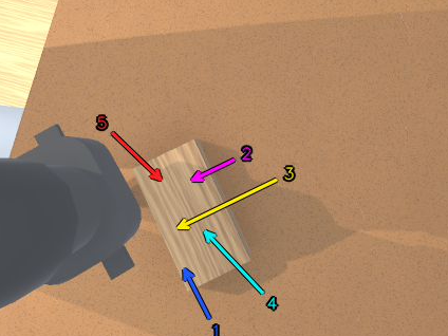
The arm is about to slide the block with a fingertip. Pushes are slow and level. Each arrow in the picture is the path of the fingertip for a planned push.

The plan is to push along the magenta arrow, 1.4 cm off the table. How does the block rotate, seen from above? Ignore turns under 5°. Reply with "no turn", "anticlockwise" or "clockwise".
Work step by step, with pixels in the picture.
The push goes from [233, 160] to [193, 179].
In the picture, it goes mostly left.
The center of mass is at [193, 211].
The push's line passes above the center of mass.
Pushing left, above the center of mass, turns it counterclockwise.
Answer: anticlockwise
